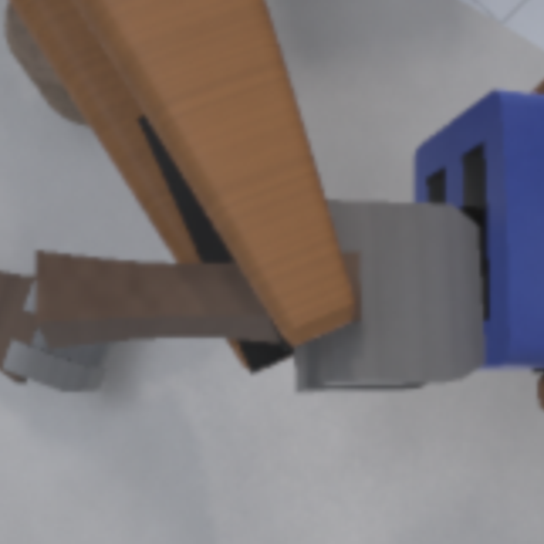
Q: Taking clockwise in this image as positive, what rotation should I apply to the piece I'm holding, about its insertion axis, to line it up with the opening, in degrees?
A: +4°
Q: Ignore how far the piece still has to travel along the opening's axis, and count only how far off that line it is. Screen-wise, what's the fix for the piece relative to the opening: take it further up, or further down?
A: Take it further up on the screen.
